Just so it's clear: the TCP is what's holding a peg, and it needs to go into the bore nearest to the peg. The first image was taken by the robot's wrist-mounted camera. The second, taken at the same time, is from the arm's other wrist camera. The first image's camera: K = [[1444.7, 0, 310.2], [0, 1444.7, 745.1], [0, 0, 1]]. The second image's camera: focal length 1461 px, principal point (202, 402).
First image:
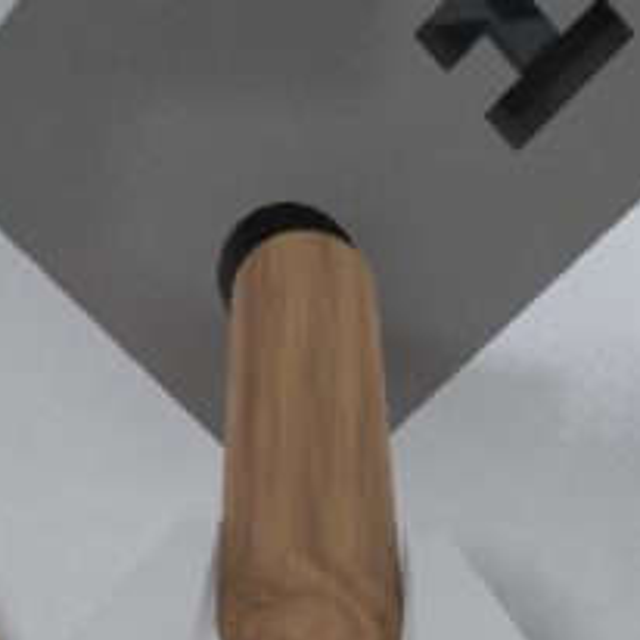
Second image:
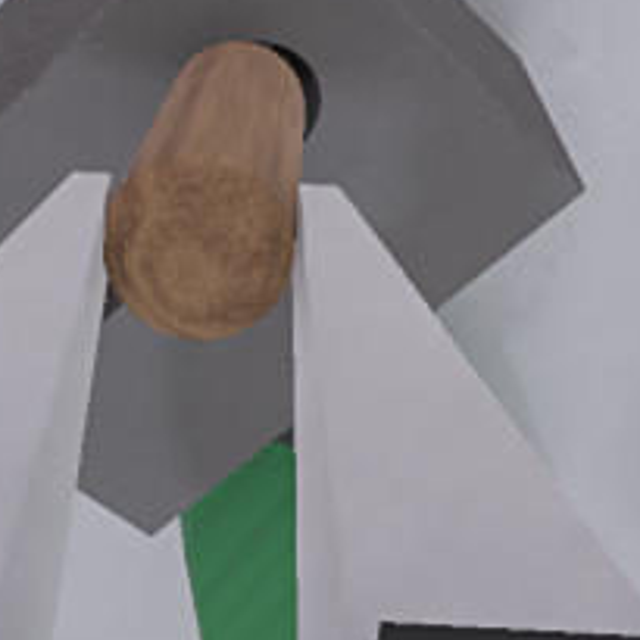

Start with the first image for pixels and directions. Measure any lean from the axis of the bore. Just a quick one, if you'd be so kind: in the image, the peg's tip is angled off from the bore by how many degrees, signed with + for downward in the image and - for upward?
-16°
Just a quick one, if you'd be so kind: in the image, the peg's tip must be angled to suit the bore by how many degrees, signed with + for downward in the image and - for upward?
+16°
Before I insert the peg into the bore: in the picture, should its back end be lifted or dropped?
Lifted
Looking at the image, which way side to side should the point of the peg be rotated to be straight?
Right
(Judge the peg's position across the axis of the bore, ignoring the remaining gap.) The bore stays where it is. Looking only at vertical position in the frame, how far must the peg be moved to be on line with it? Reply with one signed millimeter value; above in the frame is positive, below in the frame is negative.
+0.6 mm
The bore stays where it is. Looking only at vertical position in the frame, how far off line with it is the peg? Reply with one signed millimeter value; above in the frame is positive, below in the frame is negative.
-0.6 mm
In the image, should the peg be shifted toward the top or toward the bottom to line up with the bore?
Toward the top
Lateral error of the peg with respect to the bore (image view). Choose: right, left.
Right
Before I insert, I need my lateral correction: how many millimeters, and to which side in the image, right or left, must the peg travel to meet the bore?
1.6 mm, left
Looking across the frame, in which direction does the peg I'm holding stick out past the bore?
To the right.
